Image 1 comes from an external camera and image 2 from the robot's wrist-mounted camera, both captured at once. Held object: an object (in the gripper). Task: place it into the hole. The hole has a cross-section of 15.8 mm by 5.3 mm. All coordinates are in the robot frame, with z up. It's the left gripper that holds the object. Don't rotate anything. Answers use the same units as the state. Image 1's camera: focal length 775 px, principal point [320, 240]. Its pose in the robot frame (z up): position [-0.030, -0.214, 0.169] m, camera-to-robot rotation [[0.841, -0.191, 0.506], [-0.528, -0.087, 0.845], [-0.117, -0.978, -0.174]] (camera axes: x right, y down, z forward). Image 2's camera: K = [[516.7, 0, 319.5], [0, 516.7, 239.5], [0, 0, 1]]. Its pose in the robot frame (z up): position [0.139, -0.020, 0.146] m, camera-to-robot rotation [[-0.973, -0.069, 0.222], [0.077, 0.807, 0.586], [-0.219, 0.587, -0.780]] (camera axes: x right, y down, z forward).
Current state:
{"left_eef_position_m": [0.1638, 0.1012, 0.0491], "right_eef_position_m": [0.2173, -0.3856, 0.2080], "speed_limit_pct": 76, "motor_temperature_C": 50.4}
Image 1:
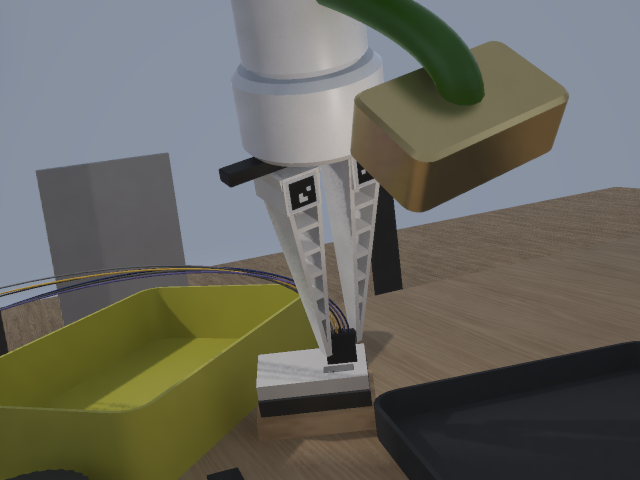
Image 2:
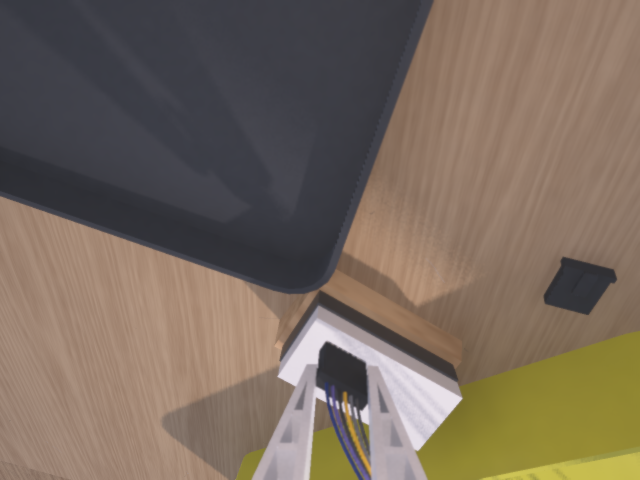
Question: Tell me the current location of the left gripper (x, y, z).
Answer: [0.1638, 0.1012, 0.0491]
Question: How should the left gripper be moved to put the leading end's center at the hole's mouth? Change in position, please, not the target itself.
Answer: [0.0015, 0.0071, -0.0062]
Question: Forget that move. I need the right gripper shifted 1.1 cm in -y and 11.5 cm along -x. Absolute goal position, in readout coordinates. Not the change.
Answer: [0.1023, -0.3966, 0.2080]
